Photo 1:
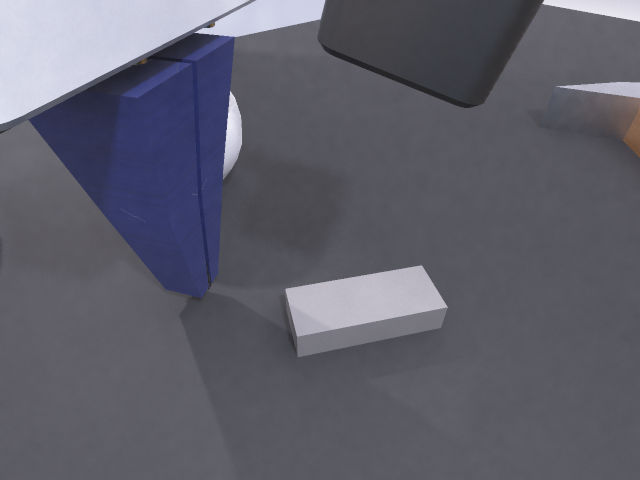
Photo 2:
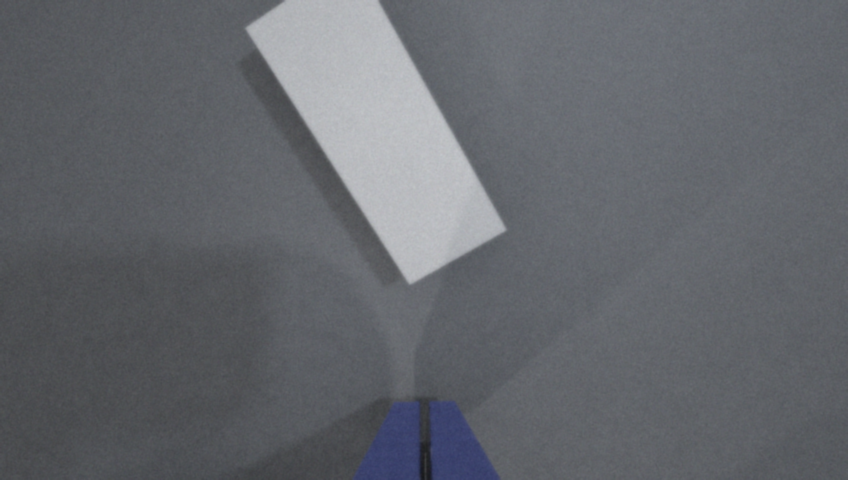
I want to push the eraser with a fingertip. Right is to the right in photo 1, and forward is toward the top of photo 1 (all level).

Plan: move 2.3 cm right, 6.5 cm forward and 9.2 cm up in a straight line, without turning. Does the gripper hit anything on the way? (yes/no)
no
